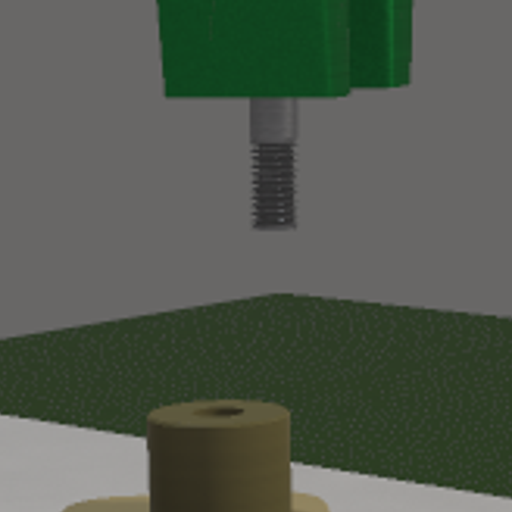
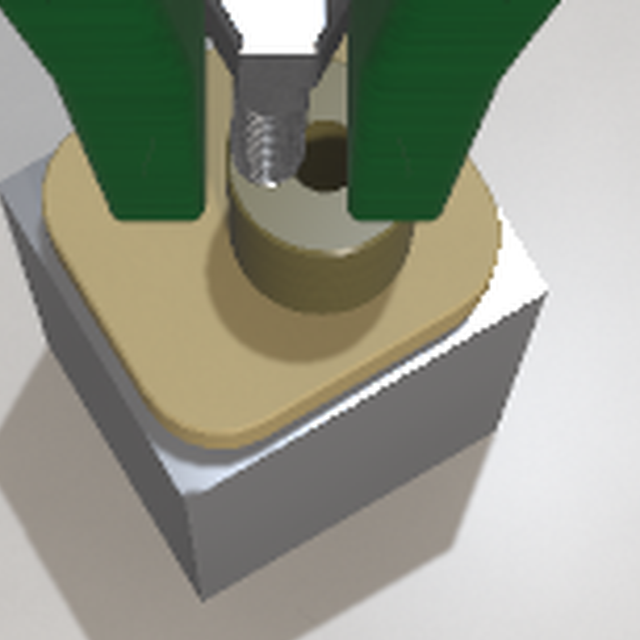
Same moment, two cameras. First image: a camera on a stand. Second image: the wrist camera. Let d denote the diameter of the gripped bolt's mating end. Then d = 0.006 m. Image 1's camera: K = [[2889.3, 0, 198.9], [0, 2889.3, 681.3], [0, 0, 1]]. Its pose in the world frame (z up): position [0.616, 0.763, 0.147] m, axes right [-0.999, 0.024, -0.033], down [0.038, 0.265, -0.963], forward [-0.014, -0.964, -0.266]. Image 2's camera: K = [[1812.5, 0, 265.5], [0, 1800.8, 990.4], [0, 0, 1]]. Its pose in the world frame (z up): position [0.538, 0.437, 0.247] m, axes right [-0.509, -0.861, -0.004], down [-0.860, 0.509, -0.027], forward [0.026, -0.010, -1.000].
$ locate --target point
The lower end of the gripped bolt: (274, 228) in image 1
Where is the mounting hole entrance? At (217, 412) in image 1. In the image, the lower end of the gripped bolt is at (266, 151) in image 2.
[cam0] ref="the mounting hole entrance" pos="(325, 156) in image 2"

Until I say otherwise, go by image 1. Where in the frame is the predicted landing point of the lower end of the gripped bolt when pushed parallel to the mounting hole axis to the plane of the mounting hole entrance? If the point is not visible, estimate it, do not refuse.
(279, 424)

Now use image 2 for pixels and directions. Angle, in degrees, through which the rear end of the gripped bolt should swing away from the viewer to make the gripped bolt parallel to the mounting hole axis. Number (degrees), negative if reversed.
0

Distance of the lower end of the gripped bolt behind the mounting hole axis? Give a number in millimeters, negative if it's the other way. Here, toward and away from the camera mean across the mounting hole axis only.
-12.0

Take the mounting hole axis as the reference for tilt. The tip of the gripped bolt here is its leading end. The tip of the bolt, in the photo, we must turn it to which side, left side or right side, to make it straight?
right

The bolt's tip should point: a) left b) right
b

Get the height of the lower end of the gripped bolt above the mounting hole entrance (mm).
24.7 mm

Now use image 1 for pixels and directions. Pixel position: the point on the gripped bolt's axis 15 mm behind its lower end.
(273, 106)

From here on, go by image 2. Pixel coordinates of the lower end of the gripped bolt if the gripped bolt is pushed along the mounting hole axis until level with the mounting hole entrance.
(267, 281)

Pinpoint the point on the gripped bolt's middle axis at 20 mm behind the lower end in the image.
(277, 8)

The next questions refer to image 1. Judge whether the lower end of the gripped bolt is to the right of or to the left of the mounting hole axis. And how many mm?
right, 7.9 mm

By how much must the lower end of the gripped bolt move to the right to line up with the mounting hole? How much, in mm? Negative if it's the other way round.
-7.9
